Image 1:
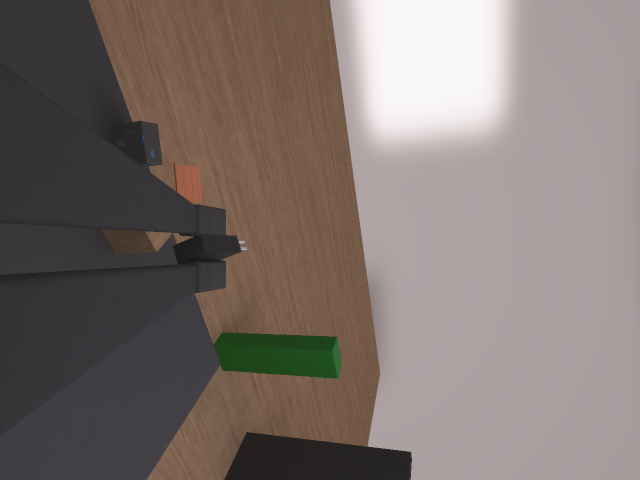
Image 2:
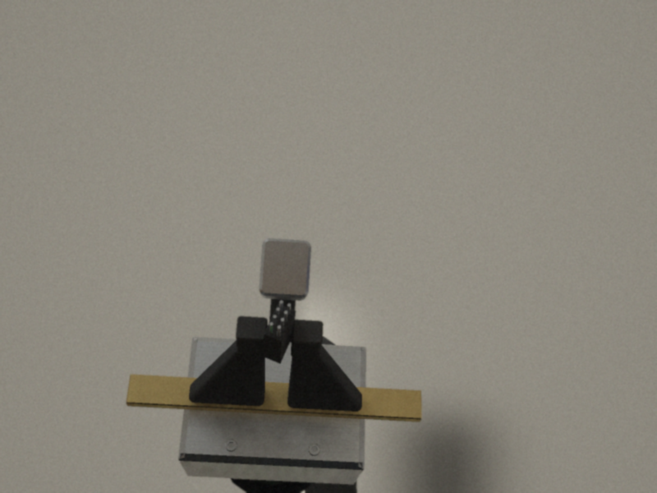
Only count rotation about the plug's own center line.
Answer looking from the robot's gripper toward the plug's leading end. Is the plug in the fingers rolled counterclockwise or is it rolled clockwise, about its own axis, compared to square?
counterclockwise

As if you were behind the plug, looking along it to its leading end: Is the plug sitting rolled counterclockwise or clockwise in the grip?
counterclockwise

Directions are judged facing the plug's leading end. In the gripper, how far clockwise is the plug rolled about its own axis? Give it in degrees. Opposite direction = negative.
19
